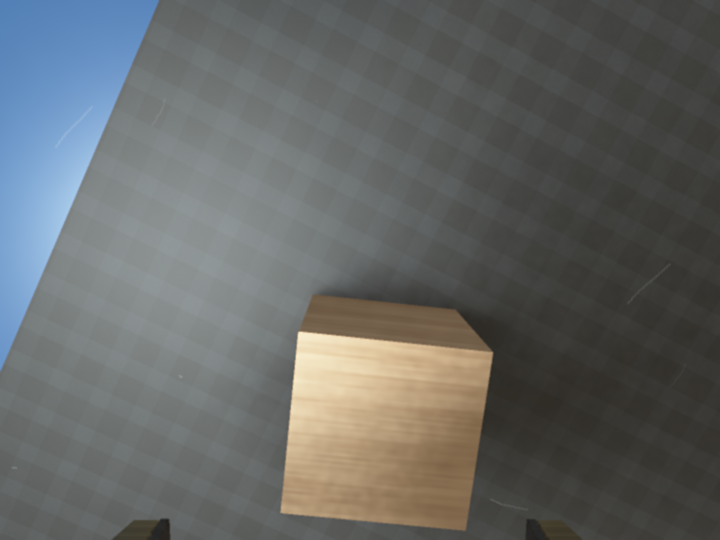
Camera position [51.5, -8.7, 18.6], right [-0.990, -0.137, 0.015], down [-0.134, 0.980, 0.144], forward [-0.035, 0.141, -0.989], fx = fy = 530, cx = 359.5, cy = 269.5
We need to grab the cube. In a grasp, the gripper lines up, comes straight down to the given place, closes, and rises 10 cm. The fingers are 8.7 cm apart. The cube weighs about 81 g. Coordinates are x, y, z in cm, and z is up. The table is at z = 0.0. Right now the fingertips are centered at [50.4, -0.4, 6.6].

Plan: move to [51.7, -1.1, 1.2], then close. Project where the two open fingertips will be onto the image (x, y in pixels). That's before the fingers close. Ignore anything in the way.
[186, 414] and [440, 415]

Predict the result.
A finger hits the cube on the way in.

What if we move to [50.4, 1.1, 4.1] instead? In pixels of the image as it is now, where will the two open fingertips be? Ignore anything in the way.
[195, 529] and [488, 529]

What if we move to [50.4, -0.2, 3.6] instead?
[204, 479] and [491, 479]

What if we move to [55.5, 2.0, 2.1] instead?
[55, 497] and [318, 497]

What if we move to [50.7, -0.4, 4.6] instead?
[184, 489] and [490, 489]
